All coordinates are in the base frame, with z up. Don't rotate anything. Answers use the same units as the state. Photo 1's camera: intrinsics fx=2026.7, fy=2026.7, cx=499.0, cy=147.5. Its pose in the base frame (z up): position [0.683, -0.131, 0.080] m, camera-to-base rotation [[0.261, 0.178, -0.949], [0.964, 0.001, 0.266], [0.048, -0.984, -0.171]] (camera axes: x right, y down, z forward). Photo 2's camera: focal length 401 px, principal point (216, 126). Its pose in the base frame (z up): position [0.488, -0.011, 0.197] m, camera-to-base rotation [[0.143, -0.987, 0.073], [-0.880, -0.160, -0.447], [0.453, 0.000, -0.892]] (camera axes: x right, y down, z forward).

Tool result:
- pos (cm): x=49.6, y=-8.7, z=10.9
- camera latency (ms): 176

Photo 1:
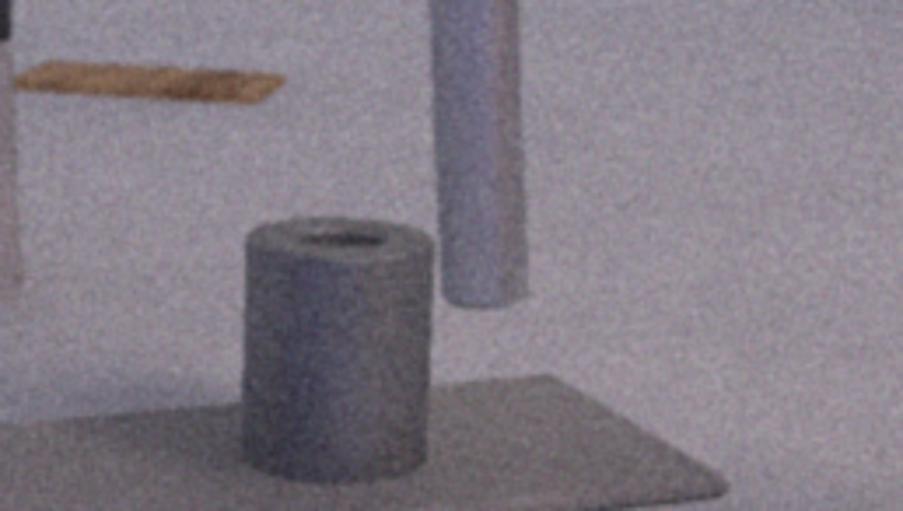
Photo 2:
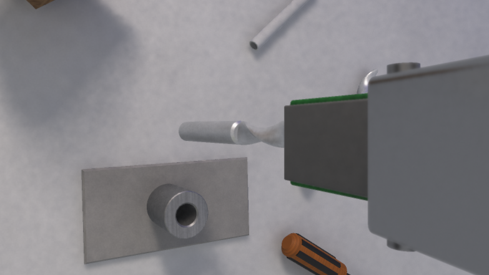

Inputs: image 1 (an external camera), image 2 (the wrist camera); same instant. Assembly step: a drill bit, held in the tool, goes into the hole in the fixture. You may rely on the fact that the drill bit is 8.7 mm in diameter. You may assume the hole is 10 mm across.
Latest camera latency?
176 ms
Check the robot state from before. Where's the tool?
x=49.6, y=-8.7, z=10.9
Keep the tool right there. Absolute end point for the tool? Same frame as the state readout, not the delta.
x=49.6, y=-8.7, z=10.9
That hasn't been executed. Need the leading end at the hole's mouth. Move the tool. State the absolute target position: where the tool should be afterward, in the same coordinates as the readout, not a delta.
x=45.9, y=-9.4, z=10.7
